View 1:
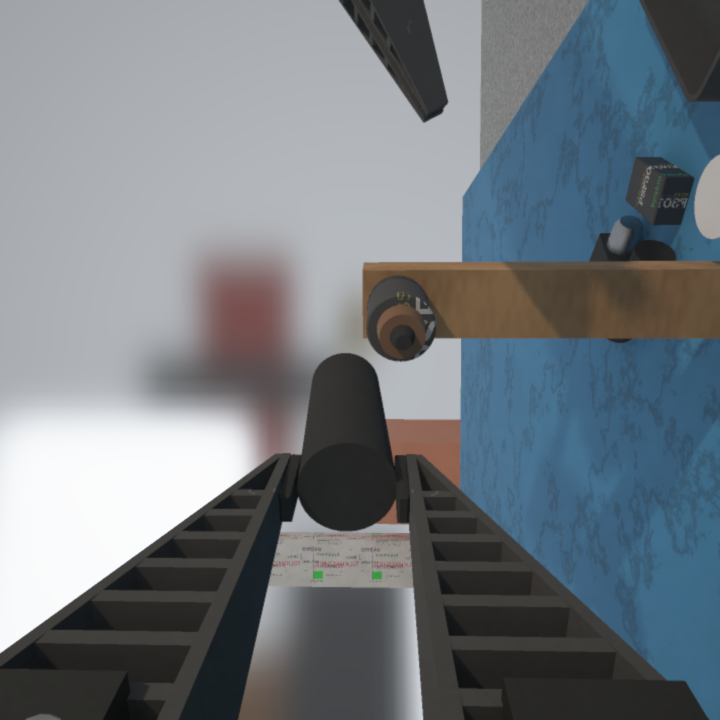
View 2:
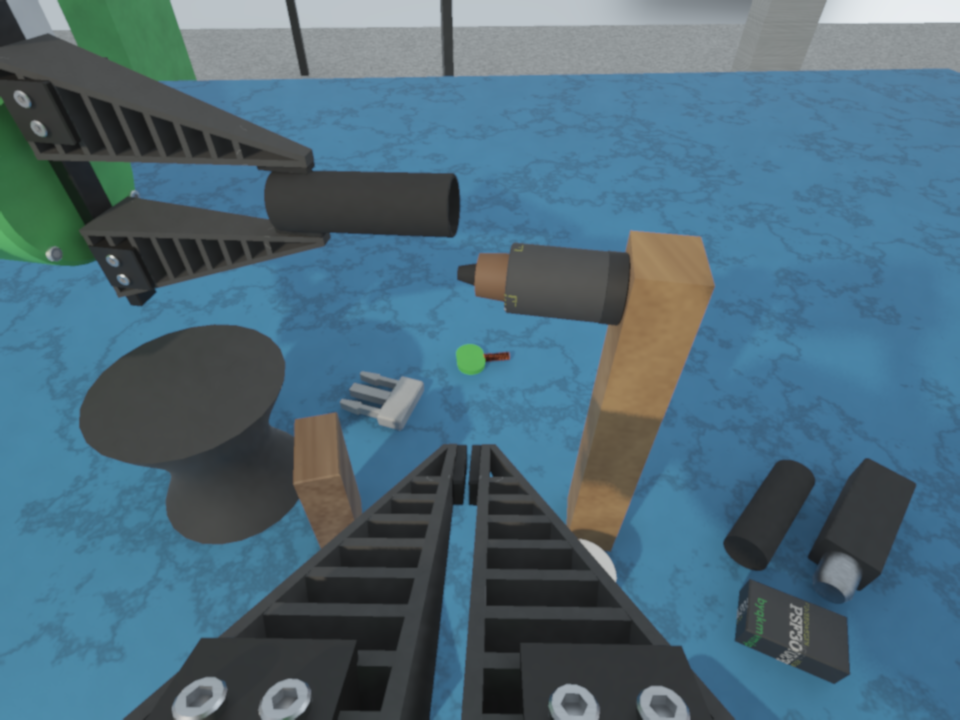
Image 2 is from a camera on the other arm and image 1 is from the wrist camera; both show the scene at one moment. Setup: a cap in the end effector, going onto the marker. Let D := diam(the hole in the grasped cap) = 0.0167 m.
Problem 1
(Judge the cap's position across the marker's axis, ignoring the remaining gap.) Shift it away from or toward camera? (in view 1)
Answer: Toward

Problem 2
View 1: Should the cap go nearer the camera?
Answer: Yes

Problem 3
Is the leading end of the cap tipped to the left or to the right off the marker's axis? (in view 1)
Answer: Left

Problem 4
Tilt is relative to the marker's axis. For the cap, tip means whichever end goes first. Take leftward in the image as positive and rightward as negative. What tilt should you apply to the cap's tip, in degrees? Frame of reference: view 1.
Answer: -3°

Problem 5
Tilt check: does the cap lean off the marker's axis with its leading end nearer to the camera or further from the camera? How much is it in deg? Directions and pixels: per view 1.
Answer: 0°

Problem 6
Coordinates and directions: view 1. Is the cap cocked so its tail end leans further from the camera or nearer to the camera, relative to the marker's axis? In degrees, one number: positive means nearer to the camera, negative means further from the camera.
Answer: 0
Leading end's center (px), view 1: (345, 384)
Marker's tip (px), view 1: (403, 343)
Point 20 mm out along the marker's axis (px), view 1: (406, 364)
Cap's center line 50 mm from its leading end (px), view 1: (347, 468)
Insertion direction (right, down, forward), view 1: [0.03, -0.30, 0.95]
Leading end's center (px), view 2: (454, 206)
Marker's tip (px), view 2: (458, 272)
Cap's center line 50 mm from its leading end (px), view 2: (303, 201)
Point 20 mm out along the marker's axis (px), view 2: (396, 266)
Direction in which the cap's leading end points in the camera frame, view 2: [0.99, 0.08, -0.15]
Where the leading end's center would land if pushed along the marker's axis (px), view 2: (464, 207)
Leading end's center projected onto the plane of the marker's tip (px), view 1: (345, 380)
